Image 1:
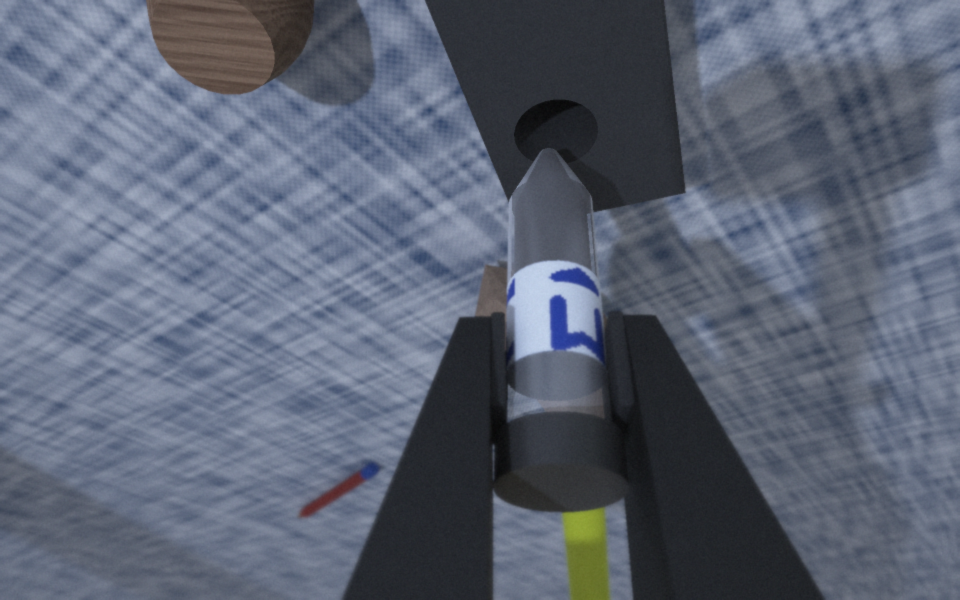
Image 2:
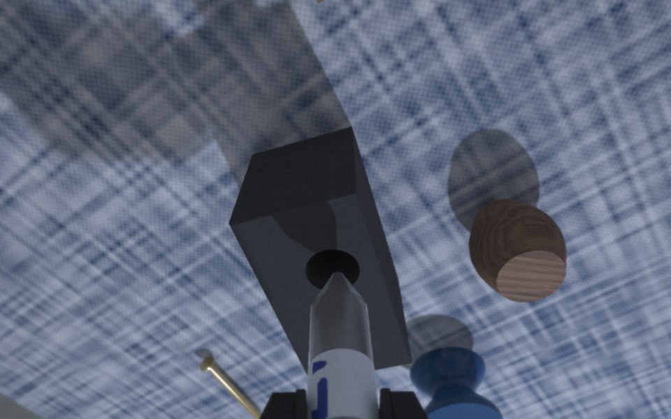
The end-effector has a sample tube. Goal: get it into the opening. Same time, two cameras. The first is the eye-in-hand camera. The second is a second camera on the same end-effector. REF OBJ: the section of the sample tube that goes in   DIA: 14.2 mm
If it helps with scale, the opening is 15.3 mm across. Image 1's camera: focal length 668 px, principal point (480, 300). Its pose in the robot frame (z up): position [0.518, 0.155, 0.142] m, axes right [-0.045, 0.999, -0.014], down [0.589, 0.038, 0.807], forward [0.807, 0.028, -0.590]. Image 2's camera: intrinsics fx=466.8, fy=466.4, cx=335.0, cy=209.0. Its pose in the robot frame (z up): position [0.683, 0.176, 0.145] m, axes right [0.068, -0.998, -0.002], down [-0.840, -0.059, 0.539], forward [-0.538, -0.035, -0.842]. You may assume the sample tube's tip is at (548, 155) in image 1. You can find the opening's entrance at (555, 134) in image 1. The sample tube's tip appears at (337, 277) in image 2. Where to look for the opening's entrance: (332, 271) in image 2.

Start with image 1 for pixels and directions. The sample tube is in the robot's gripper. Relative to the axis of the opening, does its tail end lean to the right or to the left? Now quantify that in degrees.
Left, 1 degree

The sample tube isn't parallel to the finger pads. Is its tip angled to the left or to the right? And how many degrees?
Right, 1 degree

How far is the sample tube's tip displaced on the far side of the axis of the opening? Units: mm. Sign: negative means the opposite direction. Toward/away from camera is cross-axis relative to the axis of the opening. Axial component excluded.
+1.3

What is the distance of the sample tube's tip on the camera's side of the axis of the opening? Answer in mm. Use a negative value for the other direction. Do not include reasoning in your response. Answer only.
-1.3

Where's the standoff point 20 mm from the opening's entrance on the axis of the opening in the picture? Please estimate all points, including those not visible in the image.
(562, 213)

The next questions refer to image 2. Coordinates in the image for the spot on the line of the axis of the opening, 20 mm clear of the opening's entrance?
(331, 324)

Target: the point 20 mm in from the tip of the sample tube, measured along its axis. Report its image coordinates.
(339, 333)

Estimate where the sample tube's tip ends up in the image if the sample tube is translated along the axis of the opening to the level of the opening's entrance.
(337, 267)

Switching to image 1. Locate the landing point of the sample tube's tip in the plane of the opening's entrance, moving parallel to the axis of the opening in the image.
(547, 140)

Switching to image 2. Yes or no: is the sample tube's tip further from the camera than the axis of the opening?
No

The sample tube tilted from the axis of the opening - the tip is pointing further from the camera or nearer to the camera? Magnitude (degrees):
0 degrees
